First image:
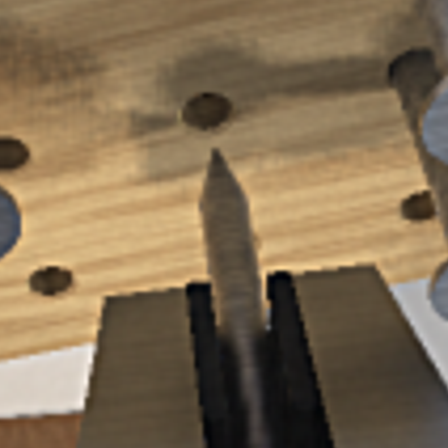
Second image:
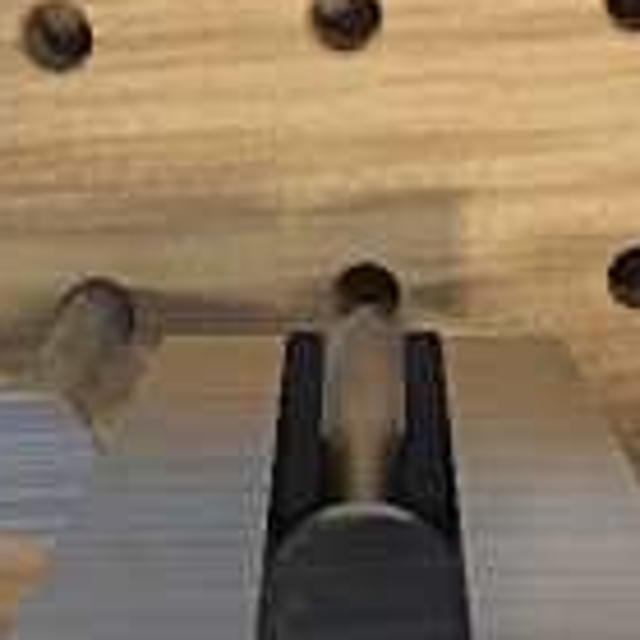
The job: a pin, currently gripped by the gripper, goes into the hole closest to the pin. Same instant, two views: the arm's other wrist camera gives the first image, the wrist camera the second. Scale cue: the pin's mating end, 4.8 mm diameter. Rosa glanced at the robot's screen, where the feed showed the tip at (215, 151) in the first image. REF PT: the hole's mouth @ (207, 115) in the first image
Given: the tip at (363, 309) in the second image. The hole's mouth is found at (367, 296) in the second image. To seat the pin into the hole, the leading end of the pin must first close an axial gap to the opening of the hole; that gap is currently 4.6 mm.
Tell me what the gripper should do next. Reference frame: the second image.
Swing the pin's tail end 2 deg left, pivoting on its tip. Move the pin 0.6 mm farther from the camera. Then push it straight in.
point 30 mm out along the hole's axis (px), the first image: (254, 350)
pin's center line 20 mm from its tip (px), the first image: (239, 306)
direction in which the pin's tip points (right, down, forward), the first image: [-0.04, -0.75, 0.66]
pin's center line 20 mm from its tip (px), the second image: (363, 419)
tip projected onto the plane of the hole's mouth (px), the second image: (365, 289)
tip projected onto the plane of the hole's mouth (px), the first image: (209, 119)
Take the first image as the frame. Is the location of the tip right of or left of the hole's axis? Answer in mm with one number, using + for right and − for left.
0.1
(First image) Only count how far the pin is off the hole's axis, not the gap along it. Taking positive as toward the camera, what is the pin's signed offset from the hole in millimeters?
-0.6 mm
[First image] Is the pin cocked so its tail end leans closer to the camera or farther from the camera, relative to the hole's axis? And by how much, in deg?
1 deg closer
